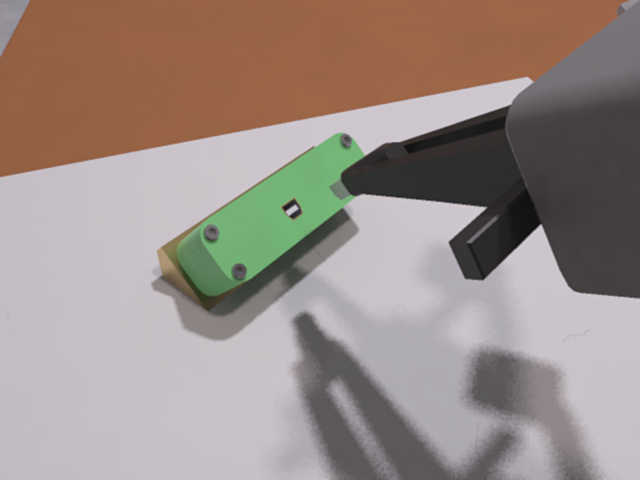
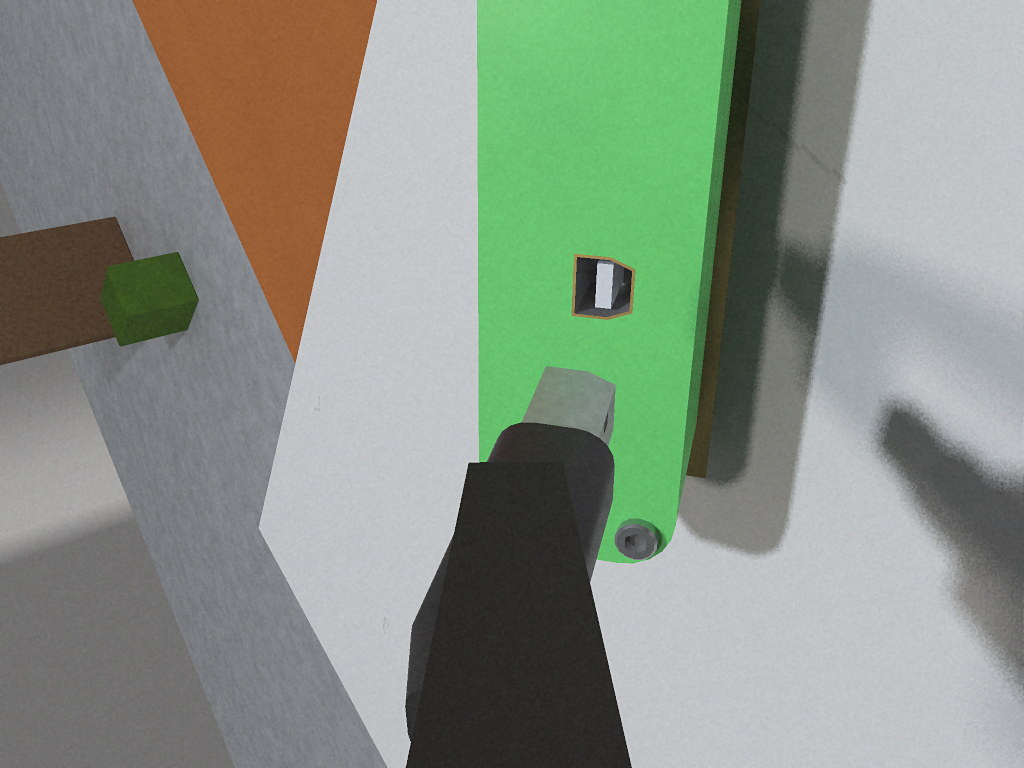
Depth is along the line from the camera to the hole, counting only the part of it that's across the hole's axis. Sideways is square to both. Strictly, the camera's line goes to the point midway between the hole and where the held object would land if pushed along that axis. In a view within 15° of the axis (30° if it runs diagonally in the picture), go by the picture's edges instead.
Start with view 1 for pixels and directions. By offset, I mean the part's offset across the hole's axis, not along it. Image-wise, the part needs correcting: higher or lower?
Higher

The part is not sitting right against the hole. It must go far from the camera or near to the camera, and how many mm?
Near to the camera, by 1 mm.

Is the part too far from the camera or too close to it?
Too far from the camera, by 1 mm.

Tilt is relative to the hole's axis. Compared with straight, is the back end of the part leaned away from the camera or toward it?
Toward the camera

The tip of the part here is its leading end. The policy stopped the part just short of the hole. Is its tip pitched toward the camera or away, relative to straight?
Its tip is pitched away from the camera.

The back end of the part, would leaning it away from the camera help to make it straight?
Yes
